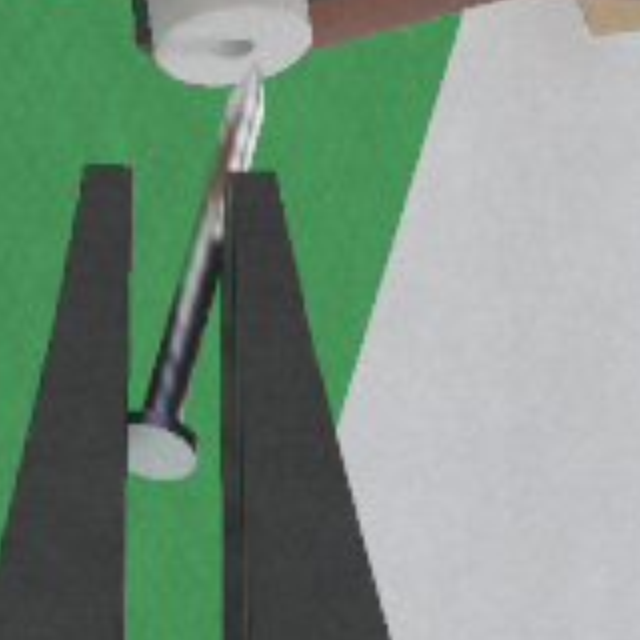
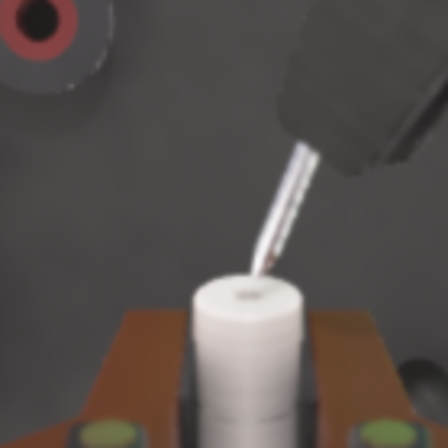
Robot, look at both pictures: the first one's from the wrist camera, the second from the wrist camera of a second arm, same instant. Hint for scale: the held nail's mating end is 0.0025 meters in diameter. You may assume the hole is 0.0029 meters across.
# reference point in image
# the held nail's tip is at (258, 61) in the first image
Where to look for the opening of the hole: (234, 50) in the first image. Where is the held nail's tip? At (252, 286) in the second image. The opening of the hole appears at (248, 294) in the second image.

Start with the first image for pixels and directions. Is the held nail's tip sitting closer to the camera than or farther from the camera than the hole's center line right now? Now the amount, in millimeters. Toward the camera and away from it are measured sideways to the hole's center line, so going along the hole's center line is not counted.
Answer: 1.1 mm closer

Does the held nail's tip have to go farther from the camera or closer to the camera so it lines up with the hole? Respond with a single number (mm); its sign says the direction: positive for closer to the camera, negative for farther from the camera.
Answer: -1.1

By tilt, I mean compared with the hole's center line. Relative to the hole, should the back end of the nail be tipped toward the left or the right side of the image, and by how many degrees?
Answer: Toward the right side, 19 degrees

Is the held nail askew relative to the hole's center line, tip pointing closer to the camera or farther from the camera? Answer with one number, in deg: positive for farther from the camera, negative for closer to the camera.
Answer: 17

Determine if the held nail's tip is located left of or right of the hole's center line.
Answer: right

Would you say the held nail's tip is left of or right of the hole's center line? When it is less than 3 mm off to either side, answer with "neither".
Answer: neither
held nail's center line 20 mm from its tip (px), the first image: (193, 297)
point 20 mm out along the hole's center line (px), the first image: (277, 327)
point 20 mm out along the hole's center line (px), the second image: (248, 99)
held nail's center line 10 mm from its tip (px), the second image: (290, 193)
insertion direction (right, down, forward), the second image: [0.00, 0.89, 0.45]
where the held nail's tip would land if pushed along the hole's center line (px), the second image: (252, 301)
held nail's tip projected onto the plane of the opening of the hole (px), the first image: (254, 39)

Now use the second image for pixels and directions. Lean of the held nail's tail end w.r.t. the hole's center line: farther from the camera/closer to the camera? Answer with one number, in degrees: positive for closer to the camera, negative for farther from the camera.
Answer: -12

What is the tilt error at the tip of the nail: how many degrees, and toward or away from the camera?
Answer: 12° toward the camera
